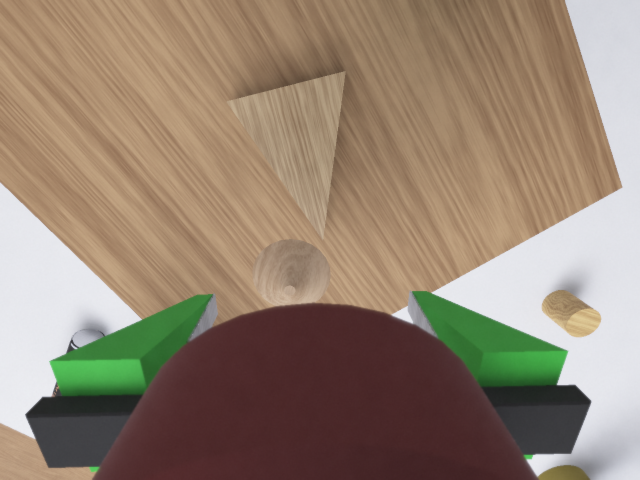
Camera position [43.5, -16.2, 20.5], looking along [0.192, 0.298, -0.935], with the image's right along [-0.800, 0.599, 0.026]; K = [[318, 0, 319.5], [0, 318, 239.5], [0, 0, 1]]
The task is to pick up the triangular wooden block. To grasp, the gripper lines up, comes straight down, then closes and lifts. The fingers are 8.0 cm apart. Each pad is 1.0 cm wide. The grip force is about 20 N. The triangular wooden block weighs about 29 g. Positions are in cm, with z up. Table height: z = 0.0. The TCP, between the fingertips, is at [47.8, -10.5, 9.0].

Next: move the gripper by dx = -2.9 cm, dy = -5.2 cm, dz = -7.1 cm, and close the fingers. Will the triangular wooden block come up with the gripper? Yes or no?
No

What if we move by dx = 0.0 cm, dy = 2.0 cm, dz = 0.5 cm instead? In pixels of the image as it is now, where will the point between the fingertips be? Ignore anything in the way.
[341, 340]
